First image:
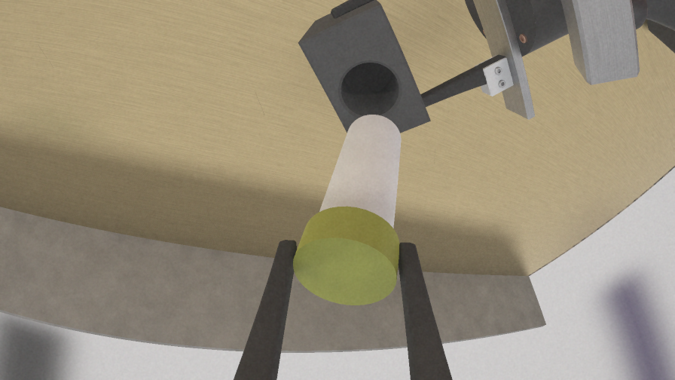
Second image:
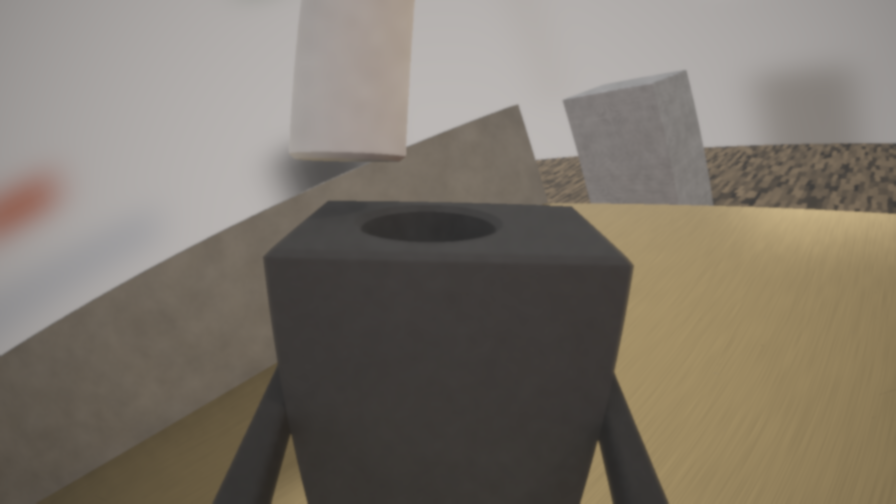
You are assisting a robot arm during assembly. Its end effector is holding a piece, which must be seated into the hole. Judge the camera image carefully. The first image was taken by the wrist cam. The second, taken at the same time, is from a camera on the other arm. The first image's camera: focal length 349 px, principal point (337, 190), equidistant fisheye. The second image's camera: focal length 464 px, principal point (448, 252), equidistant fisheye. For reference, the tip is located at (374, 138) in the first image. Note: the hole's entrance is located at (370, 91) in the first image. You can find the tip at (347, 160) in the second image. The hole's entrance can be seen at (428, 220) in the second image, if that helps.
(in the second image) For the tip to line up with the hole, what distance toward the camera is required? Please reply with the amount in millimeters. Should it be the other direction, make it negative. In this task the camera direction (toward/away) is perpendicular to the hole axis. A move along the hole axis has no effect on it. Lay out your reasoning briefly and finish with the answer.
The second image: tip at (347, 160), hole at (428, 220)
The first image: tip at (374, 138), hole at (370, 91)
Let g be the gap along the axis, d the offset away from the second image's camera, and s the offset to the right in the second image
s ≈ -14.9 mm
In the second image it looks 11.4 mm out along the axis: 0.97 g + 0.25 d + 0.02 s = 11.4
In the first image it looks -1.2 mm across the axis (right is positive): -0.91 d - 0.41 s = -1.2
Solving: g = 10.0 mm, d = 8.0 mm
Answer: +8.0
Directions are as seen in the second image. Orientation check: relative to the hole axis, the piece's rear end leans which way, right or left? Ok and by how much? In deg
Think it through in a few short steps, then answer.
Tip at (347, 160)
20 mm back along its center line: (353, 57)
If it were straight, that would be at (346, 54)
The difference has a component of 5.1 px right
At about 5.29 px/mm, that's 5.1 / 5.29 = 1.0 mm
Its rear end leans asin(1.0 / 20) = 3° that way, so its tip points left
Answer: 3 degrees right
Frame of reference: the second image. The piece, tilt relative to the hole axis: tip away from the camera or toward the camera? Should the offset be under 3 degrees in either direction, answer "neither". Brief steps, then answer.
Tip at (347, 160)
20 mm back along its center line: (353, 57)
If it were straight, that would be at (346, 54)
The difference has a component of 2.0 px away from the camera
At about 0.67 px/mm, that's 2.0 / 0.67 = 3.0 mm
Its rear end leans asin(3.0 / 20) = 9° that way, so its tip points toward the camera
Answer: Toward
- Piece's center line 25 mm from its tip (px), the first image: (366, 172)
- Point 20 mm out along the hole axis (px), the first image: (372, 108)
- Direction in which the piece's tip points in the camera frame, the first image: [0.19, -0.60, 0.78]
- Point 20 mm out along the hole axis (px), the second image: (430, 107)
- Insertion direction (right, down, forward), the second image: [-0.02, 0.95, 0.31]
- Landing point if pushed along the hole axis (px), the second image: (348, 212)
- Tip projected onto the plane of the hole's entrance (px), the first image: (372, 127)
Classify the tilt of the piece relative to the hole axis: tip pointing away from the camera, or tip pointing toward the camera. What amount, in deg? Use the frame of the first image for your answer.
1 degree toward
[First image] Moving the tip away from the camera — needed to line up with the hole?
No
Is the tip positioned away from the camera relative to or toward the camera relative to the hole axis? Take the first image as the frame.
Away
